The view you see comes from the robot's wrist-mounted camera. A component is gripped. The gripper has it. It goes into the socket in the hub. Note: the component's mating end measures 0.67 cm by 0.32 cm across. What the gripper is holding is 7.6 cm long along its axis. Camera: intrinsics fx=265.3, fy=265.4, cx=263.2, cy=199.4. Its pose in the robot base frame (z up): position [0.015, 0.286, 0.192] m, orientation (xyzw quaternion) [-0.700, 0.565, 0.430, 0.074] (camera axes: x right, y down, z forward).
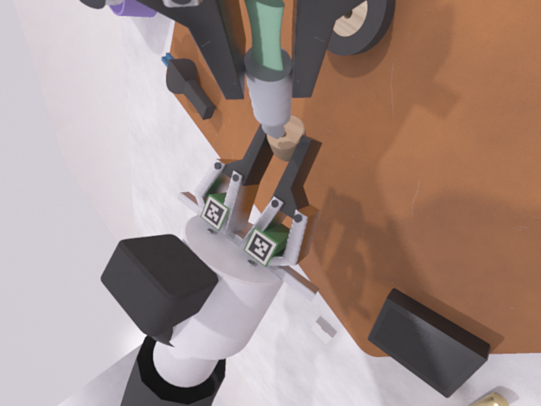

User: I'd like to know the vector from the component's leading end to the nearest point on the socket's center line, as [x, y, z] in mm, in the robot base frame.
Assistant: [4.4, 1.8, -4.3]
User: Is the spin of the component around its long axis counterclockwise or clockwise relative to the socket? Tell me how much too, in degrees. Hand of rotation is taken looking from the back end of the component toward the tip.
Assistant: Counterclockwise, 5°
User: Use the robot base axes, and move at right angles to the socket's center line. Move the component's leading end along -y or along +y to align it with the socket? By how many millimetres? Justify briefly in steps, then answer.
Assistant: Move right ≈ 3.3 mm, along [0.34, -0.64, -0.69]
Move to the far side ≈ 5.5 mm, along [0.59, 0.72, -0.37]
y: 3.3 × -0.64 + 5.5 × 0.72 = 1.8 mm
=> +y, 1.8 mm
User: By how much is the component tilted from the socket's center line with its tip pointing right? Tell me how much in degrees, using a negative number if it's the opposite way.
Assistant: -7
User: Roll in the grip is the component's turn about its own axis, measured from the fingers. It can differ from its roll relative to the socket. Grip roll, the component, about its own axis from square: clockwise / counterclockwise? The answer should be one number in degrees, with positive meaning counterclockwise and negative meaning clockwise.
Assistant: -29
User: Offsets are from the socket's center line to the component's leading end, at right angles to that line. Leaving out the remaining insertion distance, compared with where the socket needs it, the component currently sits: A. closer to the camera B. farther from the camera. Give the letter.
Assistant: A
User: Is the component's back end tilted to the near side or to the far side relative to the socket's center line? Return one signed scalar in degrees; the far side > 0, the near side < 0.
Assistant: -10
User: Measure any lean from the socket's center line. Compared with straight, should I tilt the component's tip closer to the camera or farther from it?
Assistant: Closer to the camera.
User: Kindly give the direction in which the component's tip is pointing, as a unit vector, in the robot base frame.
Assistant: [-0.65, 0.47, -0.60]
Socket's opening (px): (280, 132)
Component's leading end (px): (274, 134)
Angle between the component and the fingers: 0°
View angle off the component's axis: 23°
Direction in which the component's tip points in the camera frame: [0.07, 0.16, 0.98]
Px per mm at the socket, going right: 1.9
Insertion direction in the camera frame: [0.23, 0.29, 0.93]
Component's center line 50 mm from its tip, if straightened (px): (243, 55)
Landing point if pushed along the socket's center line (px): (277, 143)
